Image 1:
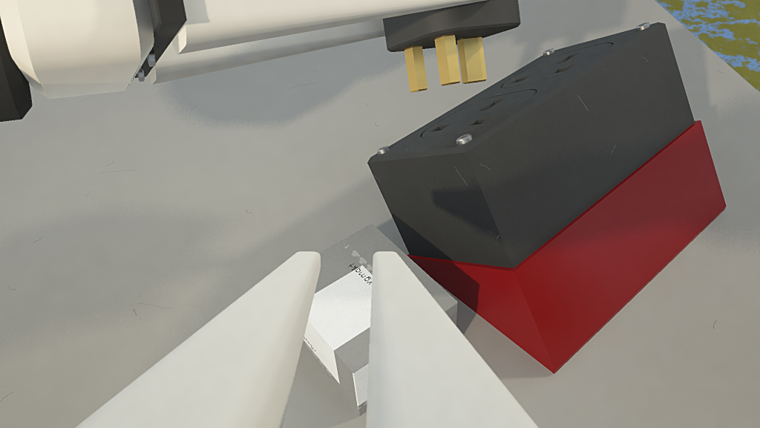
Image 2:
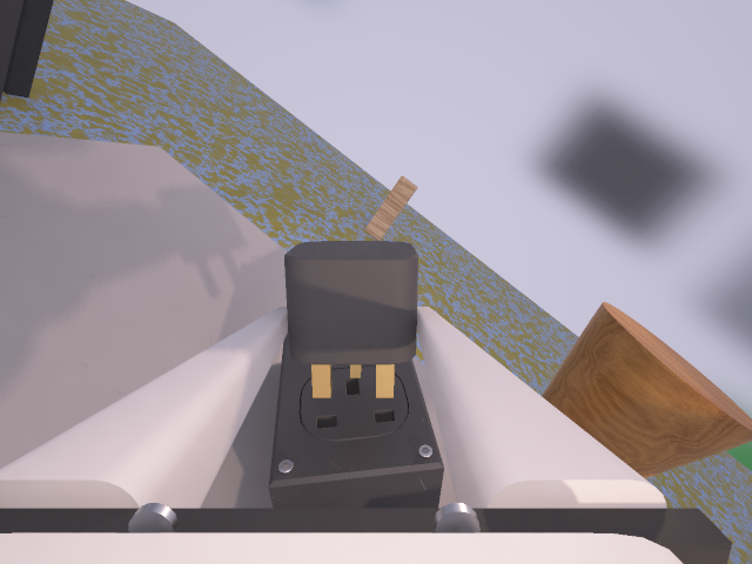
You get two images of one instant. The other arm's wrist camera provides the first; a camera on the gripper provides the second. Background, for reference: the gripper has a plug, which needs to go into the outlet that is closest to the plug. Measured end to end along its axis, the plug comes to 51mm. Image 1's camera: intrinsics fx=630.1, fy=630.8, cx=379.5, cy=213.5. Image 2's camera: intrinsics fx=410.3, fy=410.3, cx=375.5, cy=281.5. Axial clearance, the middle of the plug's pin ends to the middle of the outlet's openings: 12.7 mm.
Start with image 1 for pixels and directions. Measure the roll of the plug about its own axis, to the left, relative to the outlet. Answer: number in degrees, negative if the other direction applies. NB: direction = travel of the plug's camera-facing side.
7

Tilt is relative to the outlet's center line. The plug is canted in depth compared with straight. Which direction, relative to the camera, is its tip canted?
Toward the camera

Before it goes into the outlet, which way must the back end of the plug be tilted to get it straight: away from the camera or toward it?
The back end must be tilted 10° toward the camera.

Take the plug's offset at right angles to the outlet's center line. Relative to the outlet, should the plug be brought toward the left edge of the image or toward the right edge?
It should be brought toward the right edge.

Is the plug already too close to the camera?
Yes

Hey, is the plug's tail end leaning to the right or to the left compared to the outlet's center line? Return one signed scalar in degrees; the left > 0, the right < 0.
-15
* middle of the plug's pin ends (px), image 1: [457, 84]
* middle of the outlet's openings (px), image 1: [476, 113]
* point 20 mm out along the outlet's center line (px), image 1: [455, 61]
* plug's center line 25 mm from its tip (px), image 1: [447, 12]
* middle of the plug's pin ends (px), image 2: [354, 383]
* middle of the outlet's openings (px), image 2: [353, 399]
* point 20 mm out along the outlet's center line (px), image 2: [352, 362]
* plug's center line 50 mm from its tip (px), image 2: [353, 252]
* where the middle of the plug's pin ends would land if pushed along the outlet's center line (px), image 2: [355, 406]
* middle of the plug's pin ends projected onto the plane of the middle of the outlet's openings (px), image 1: [470, 117]
